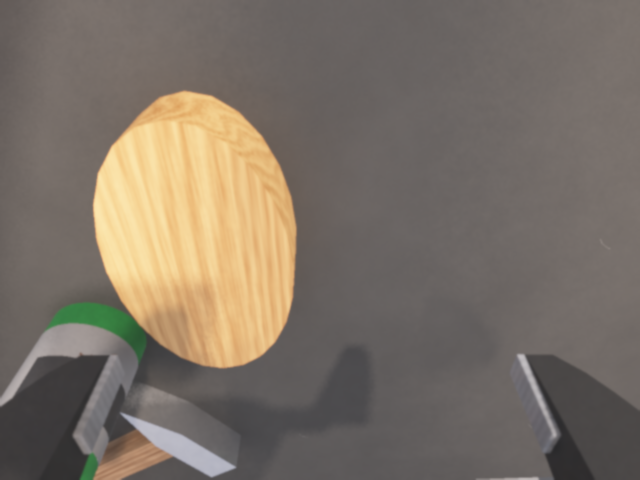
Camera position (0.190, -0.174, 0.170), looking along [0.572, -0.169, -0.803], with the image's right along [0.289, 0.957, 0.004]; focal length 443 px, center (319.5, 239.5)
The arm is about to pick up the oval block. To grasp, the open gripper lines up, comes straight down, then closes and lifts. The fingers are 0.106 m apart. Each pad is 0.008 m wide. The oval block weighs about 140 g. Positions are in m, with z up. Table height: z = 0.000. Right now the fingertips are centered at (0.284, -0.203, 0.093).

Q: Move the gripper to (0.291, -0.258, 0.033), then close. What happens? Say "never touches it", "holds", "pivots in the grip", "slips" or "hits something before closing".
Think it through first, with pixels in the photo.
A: Open fingertips: (66, 276) and (324, 277)
Their height above the table: 0.033 m
Way in: clear.
Between the pads: nothing. They close 0.004 m short of it.
Answer: never touches it

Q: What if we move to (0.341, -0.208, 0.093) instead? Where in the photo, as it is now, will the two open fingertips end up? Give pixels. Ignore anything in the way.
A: (199, 465) and (505, 464)

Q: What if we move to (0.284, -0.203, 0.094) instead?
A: (121, 365) and (513, 364)

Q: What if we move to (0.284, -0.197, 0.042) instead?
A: (188, 243) and (481, 243)

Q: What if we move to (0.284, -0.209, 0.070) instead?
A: (133, 305) and (468, 305)
